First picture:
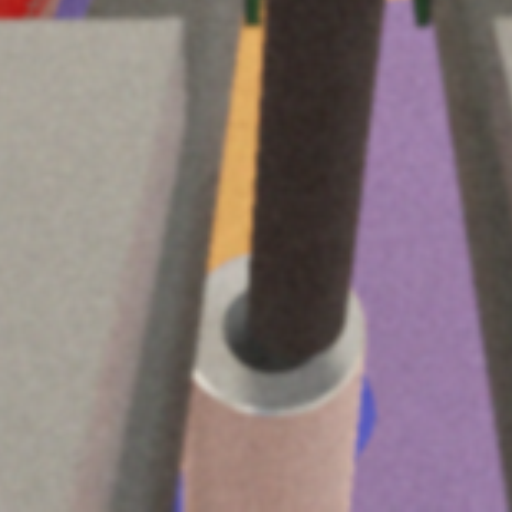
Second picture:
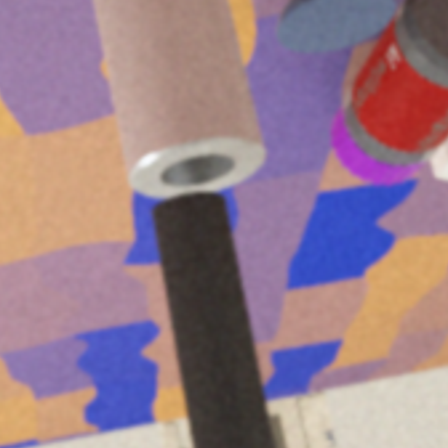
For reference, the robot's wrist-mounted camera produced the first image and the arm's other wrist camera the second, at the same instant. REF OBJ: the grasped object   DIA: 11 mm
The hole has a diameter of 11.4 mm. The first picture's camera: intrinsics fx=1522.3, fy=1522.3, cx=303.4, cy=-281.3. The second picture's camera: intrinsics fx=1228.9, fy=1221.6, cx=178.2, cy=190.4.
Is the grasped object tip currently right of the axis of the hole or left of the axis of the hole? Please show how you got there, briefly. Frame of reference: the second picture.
Leading end at (188, 205), hole at (197, 170)
Gap along the axis ≈ 5.9 mm
Pushed straight in, it lands at (180, 168)
Its miss has a component of 16.3 px left
Scale that way ≈ 6.86 px/mm
Offset = 16.3 / 6.86 = 2.4 mm
Answer: Left
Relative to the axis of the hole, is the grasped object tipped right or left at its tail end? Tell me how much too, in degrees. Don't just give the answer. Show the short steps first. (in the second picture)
Leading end at (188, 205)
30 mm back along its center line: (226, 410)
If it were straight, that would be at (231, 409)
The difference has a component of 5.0 px left
At about 7.44 px/mm, that's 5.0 / 7.44 = 0.7 mm
Its tail end leans asin(0.7 / 30) = 1° that way, so its leading end points right
Answer: 1 degree left
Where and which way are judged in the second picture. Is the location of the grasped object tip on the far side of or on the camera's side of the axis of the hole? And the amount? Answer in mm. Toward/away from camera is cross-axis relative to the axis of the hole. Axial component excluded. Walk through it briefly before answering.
The second picture: leading end at (188, 205), hole at (197, 170)
The first picture: leading end at (296, 312), hole at (273, 326)
Let g be the gap along the axis, d the offset away from the second picture's camera, and s the offset to the right in the second picture
s ≈ -2.4 mm
In the second picture it looks 4.7 mm out along the axis: 0.93 g + 0.37 d = 4.7
In the first picture it looks 1.5 mm out along the axis: 0.56 g + 0.83 d = 1.5
Solving: g = 5.9 mm, d = -2.2 mm
Answer: 2.2 mm to the camera's side
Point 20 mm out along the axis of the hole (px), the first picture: (278, 209)
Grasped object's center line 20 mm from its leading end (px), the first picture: (307, 190)
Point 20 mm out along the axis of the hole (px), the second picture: (225, 298)
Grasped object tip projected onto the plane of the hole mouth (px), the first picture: (294, 345)
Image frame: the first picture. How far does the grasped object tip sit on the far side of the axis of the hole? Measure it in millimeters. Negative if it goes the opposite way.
-2.1
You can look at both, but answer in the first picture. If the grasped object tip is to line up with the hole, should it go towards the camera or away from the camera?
Away
